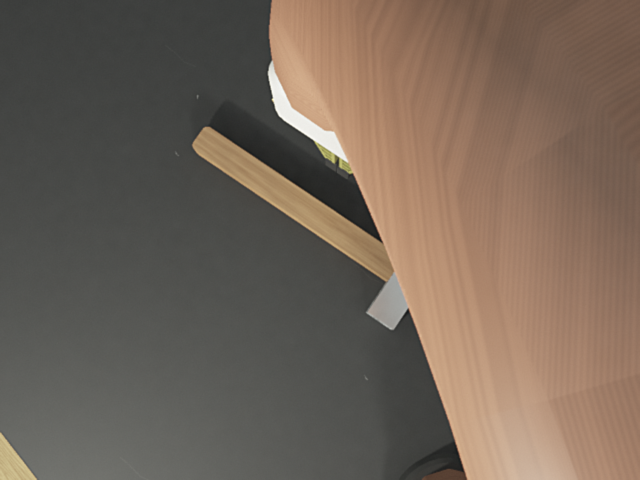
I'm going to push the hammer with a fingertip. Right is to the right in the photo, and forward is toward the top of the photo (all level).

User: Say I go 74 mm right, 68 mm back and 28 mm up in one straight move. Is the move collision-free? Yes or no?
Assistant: Yes
